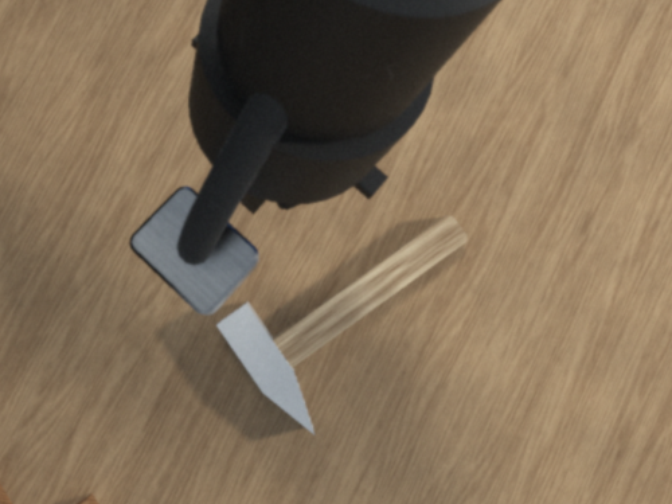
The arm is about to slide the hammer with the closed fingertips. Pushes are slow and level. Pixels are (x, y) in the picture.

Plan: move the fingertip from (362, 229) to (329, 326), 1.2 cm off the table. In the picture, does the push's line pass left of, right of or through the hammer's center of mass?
Right of it

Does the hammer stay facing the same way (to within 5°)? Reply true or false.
false
